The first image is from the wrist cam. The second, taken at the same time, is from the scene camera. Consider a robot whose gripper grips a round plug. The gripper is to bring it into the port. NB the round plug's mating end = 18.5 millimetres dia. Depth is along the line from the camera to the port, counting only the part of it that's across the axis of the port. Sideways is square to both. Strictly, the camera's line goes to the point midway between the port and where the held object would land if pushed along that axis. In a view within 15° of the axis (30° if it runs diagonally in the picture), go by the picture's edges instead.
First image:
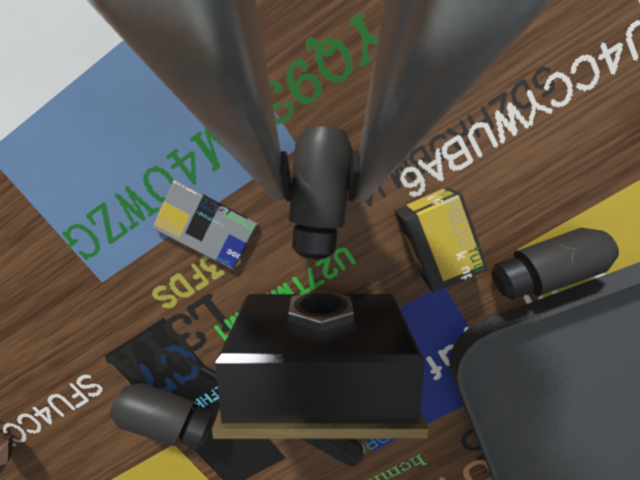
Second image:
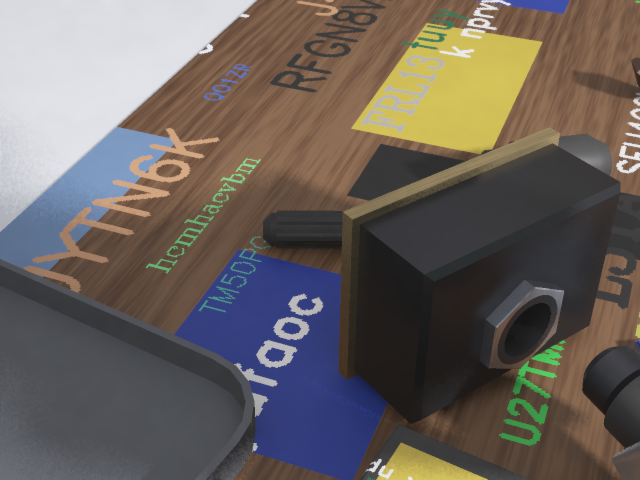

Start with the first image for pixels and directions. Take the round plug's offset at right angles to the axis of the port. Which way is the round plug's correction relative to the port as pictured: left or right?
Right
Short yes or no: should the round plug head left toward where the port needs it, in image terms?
No
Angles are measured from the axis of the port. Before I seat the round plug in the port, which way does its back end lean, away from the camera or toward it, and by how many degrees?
Away from the camera, by 4 degrees.
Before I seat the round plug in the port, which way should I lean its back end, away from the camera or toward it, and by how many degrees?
Toward the camera, by 4 degrees.
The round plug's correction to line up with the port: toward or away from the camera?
Away
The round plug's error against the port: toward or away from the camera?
Toward
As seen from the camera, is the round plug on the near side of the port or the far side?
near
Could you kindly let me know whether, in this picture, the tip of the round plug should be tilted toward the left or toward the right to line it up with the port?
The tip should be tilted toward the right.
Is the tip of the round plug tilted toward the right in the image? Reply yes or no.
no
